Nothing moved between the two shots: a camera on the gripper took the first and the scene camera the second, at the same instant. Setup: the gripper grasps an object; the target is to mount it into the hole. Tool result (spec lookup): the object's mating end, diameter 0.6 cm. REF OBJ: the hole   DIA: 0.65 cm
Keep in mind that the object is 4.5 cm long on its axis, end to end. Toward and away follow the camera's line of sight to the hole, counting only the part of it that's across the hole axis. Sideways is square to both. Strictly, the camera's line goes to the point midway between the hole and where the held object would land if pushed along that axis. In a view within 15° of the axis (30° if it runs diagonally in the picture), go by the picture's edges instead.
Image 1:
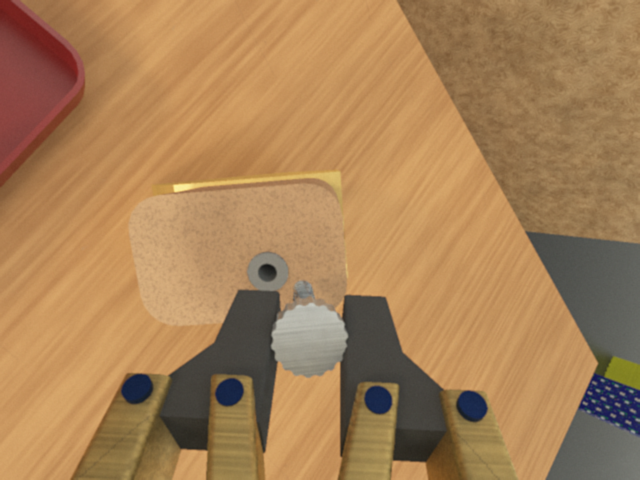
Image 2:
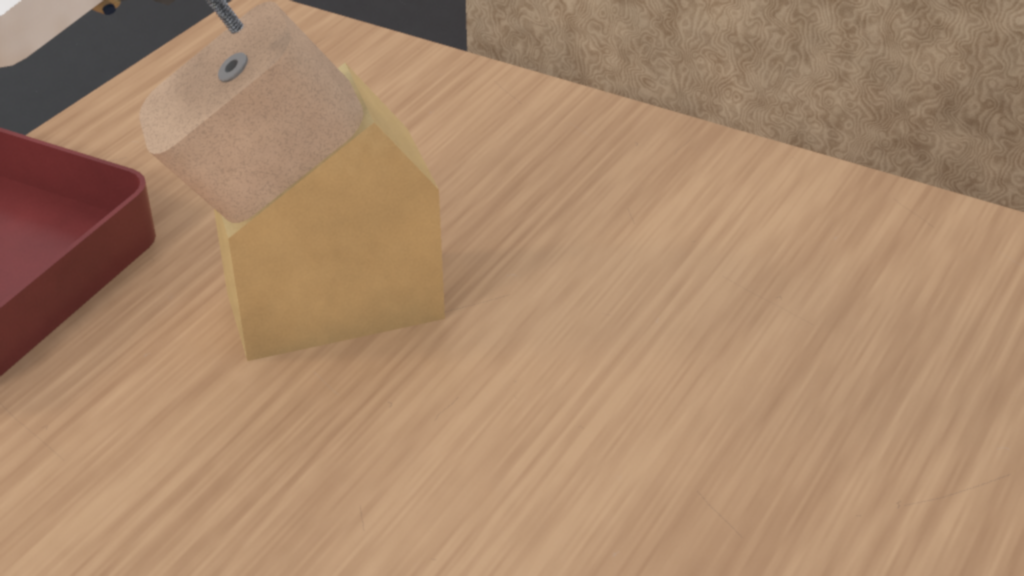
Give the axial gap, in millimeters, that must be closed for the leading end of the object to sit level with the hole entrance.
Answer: 11.4 mm
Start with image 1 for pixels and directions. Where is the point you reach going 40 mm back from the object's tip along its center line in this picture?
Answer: (308, 332)
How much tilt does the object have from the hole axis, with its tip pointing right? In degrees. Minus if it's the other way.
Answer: -3
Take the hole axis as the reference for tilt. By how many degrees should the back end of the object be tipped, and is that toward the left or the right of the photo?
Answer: 3°, toward the left.
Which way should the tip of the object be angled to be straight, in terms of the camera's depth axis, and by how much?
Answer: Toward the camera, 8°
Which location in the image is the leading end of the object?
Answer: (302, 289)
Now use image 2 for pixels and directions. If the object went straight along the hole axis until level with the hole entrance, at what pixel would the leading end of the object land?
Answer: (257, 49)
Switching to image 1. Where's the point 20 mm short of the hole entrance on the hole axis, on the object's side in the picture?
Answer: (256, 293)
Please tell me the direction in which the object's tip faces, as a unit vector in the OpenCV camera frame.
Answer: [-0.08, -0.08, 0.99]
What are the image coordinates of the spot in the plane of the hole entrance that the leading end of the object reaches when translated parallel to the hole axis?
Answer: (304, 278)
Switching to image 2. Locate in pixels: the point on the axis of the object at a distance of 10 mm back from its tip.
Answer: (222, 9)
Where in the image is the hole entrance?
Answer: (231, 65)
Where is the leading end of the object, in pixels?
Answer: (237, 29)
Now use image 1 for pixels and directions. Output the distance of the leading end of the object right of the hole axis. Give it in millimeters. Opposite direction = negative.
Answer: 12.4
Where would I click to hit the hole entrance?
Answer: (267, 272)
